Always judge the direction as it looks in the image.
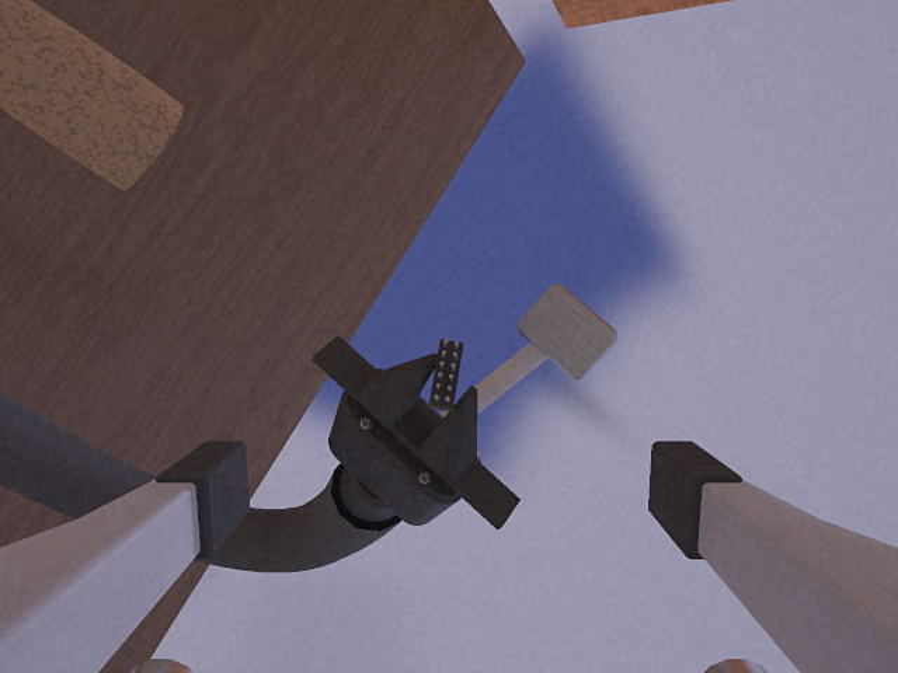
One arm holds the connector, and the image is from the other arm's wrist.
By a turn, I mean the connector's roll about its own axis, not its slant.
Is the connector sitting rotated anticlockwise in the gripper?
Yes
